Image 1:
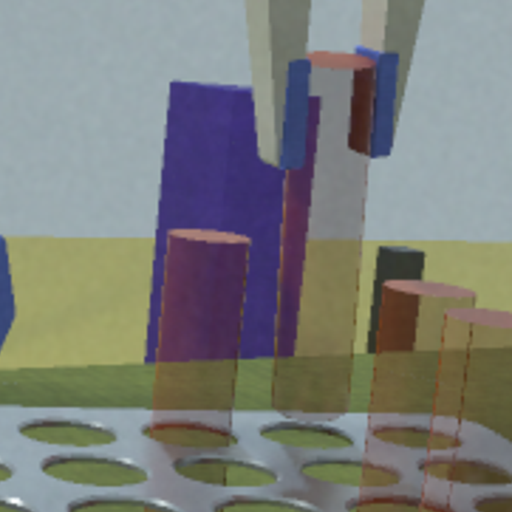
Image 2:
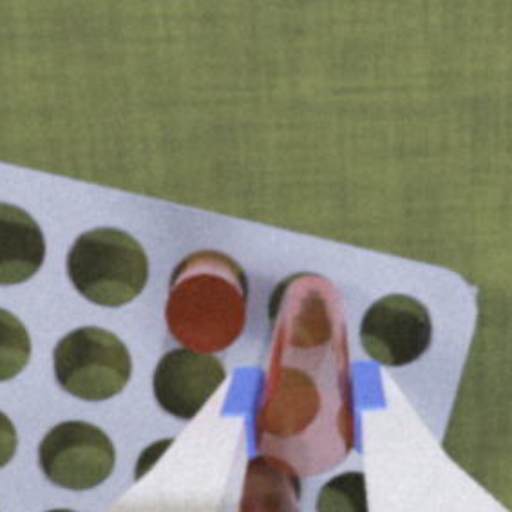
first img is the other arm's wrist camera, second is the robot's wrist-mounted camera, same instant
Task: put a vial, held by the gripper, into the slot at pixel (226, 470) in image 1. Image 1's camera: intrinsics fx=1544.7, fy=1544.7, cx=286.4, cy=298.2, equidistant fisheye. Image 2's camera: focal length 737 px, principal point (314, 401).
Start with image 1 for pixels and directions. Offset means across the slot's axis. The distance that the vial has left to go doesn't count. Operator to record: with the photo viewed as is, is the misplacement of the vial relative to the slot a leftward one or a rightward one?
Rightward
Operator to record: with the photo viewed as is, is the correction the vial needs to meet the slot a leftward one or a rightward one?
Leftward
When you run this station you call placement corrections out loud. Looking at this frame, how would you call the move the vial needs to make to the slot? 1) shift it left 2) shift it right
1
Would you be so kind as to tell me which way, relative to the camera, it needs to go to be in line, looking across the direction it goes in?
Toward the camera
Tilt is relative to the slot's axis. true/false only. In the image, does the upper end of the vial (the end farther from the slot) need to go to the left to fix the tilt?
false
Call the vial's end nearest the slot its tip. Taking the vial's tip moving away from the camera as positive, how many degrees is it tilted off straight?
11°
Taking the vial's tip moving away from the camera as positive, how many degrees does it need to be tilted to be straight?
-11°
